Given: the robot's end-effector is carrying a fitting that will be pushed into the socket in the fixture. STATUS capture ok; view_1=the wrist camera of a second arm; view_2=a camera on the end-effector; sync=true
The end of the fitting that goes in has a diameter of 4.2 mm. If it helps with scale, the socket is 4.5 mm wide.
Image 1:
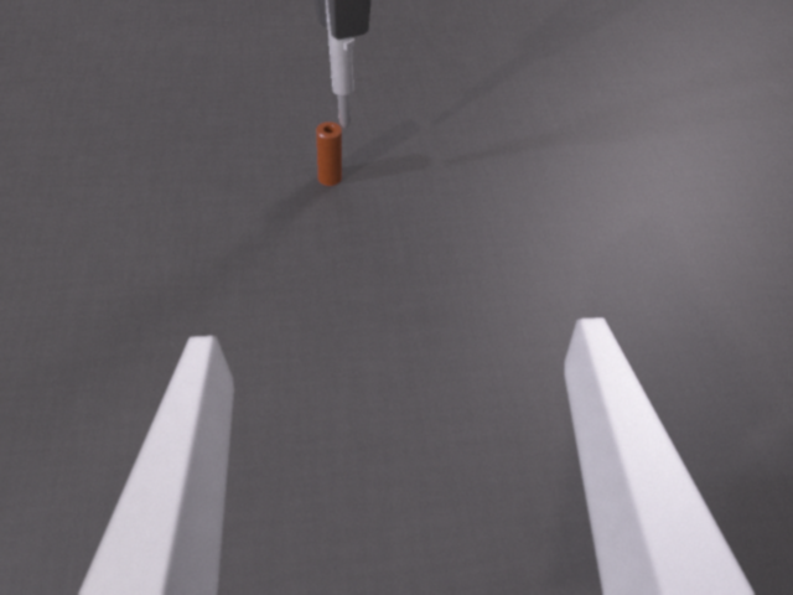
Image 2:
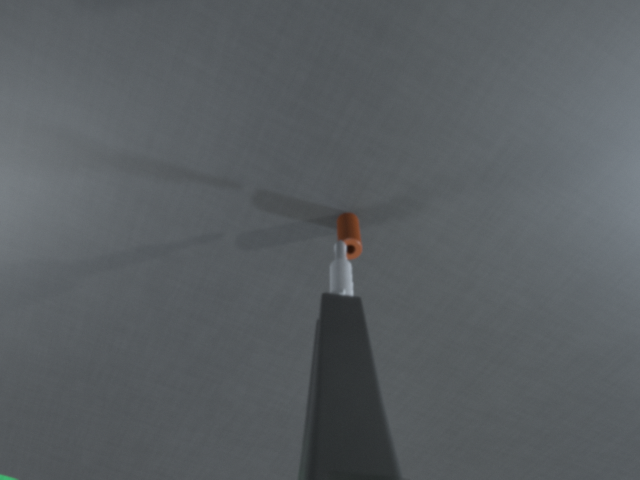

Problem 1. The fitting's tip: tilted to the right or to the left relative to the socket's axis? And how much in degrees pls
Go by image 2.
right, 1°
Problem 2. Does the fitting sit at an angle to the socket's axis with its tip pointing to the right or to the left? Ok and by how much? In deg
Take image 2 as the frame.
right, 1°
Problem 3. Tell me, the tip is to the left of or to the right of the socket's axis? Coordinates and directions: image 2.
left
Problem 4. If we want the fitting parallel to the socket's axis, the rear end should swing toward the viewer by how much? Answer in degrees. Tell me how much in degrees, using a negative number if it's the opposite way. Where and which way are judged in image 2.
6
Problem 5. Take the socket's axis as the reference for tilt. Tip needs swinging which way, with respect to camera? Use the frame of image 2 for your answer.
Away from the camera.
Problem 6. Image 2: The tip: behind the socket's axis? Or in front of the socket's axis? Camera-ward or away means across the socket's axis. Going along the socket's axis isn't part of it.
in front
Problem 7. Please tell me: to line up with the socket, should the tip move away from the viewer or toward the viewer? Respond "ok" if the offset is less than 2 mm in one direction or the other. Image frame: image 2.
away
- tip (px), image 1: (345, 126)
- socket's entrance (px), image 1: (329, 129)
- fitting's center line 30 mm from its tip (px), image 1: (340, 50)
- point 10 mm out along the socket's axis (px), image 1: (328, 107)
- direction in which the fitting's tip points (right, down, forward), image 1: [0.00, 0.70, 0.71]
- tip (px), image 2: (340, 242)
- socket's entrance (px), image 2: (349, 249)
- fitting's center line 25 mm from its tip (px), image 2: (341, 284)
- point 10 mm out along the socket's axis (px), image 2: (351, 262)
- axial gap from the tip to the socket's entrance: 0.29 cm
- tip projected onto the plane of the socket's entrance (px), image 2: (339, 238)
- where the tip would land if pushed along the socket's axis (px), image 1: (345, 133)
